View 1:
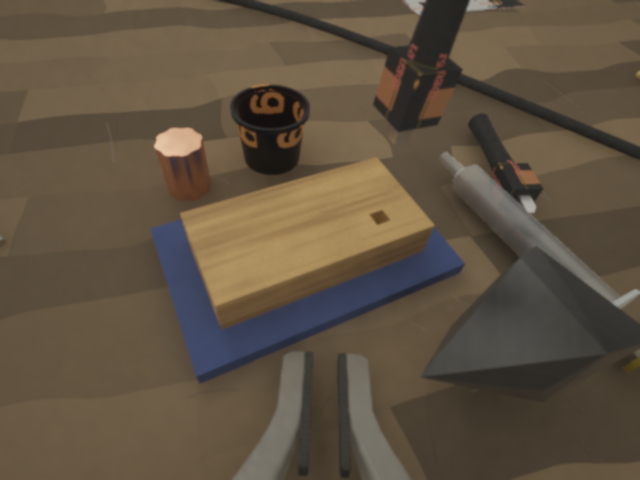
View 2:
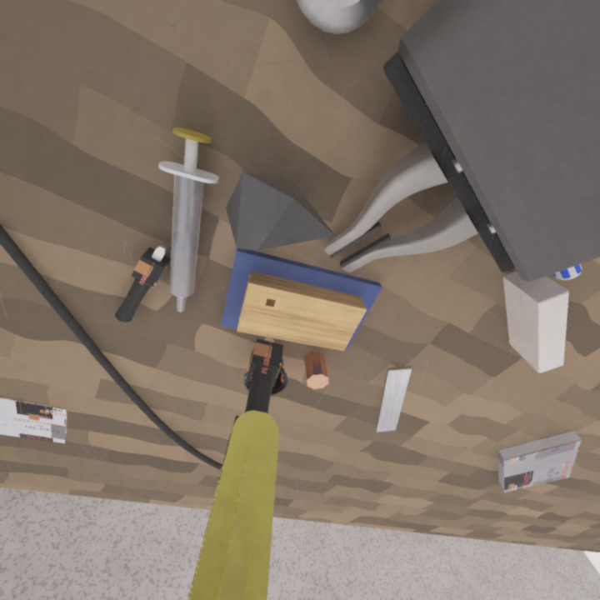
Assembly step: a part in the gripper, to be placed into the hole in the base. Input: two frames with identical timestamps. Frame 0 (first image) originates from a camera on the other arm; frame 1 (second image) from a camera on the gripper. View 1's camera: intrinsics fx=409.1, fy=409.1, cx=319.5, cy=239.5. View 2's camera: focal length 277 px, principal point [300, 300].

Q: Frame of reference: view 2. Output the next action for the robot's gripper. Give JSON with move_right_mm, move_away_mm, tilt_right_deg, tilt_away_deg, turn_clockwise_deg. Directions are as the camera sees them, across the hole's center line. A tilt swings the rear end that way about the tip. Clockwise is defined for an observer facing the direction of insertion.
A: {"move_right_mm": 0.2, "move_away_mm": -1.7, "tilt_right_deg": 5, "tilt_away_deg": 3, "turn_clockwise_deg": 0}
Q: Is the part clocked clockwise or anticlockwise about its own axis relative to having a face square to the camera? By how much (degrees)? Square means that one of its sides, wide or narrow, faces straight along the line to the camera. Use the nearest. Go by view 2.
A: Can't tell exactly from this view: probably between 30 degrees clockwise and 5 degrees anticlockwise. A closer look or another angle would help.
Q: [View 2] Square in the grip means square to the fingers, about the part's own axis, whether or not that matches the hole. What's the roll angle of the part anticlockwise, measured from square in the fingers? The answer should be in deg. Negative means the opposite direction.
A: 0
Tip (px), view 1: [395, 140]
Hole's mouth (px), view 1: [379, 217]
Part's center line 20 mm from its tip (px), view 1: [422, 67]
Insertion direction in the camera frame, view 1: [-0.07, 0.63, 0.78]
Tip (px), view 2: [269, 339]
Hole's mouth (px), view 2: [270, 302]
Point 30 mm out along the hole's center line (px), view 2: [269, 339]
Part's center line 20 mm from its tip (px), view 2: [263, 370]
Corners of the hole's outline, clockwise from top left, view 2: [267, 298], [276, 300], [273, 307], [265, 305]
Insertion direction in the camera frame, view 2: [-0.07, -0.57, 0.82]
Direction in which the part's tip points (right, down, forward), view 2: [0.02, -0.53, 0.85]
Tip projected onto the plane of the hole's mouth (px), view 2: [270, 305]
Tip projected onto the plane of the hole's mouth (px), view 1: [376, 213]
